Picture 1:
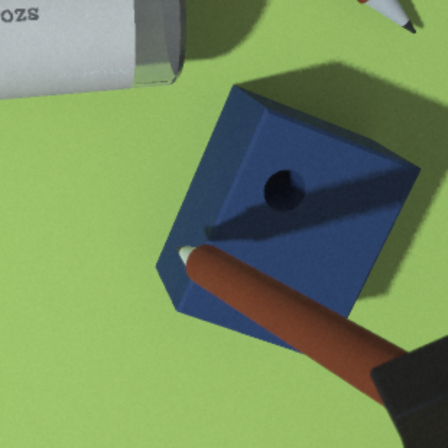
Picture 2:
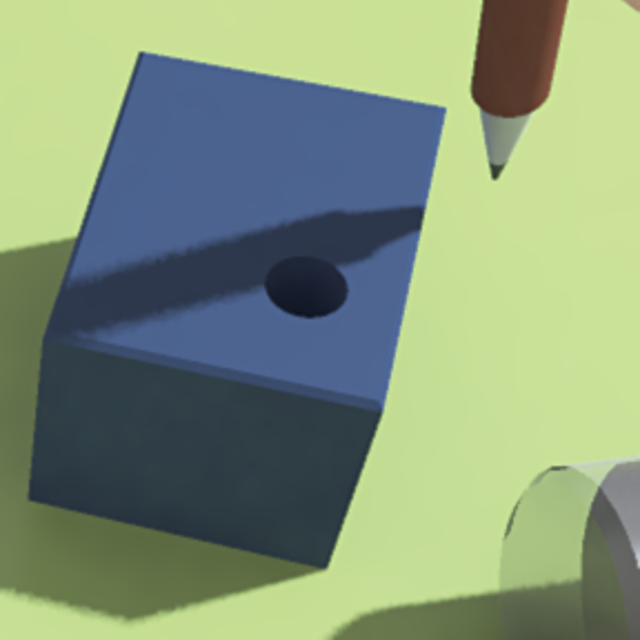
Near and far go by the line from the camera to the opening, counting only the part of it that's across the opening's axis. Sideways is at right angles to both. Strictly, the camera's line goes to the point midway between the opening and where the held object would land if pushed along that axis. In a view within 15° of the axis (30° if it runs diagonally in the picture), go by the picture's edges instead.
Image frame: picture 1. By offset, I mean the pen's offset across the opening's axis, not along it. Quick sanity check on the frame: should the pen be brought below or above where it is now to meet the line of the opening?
Above

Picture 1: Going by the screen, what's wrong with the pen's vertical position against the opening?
It's low

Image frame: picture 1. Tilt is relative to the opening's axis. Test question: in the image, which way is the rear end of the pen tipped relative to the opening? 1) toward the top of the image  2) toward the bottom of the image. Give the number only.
1

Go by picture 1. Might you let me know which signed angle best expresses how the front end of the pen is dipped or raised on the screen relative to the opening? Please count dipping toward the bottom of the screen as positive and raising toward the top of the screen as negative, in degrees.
+5°

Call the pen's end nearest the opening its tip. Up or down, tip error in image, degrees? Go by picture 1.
Down 5°

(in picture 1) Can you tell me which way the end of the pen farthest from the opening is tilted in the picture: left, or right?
Right

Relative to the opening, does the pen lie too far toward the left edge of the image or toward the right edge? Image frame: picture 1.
It lies too far toward the left edge.
